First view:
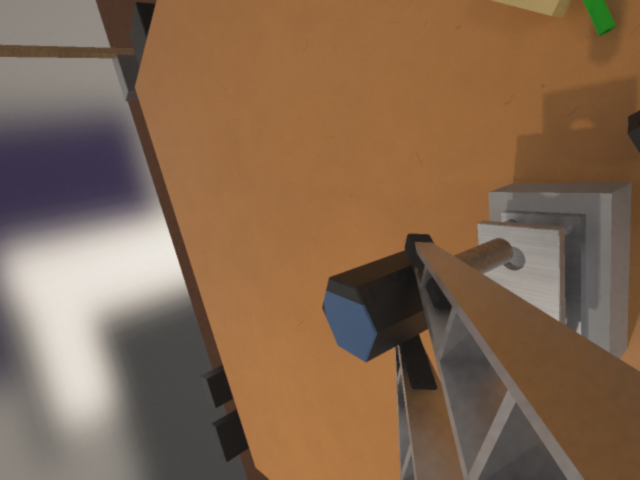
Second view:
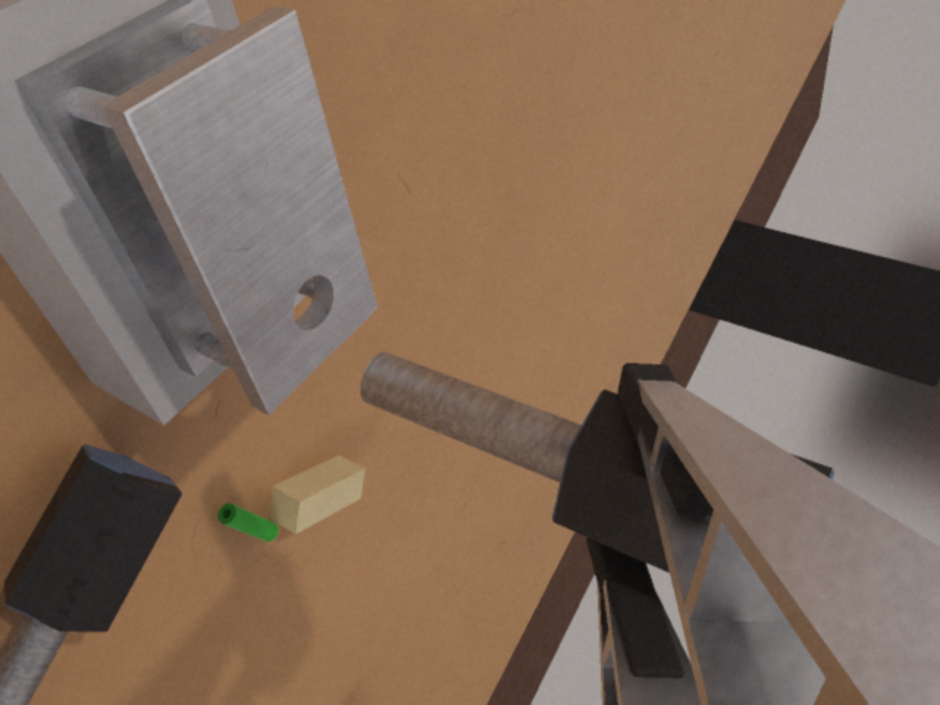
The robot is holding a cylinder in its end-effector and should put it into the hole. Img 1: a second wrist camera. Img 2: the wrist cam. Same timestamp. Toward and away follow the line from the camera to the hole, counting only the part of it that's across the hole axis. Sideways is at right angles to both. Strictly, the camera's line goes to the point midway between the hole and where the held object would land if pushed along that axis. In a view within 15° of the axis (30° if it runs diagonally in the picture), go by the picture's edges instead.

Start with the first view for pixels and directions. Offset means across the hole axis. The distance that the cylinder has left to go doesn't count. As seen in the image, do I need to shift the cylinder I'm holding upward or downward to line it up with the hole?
downward
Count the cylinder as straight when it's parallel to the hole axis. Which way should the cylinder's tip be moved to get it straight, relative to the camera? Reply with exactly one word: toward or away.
away
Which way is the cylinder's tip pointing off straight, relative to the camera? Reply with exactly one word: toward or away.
toward
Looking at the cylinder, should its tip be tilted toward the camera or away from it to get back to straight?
away
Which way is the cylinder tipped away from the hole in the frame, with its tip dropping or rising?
dropping
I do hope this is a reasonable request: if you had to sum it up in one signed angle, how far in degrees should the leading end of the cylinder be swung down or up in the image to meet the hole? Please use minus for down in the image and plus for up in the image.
+3.0°
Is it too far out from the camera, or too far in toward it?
Too far in toward the camera, 9 mm.
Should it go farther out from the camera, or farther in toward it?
Farther out from the camera, 9 mm.
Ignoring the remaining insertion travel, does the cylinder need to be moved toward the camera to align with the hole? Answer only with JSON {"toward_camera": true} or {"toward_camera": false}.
{"toward_camera": false}
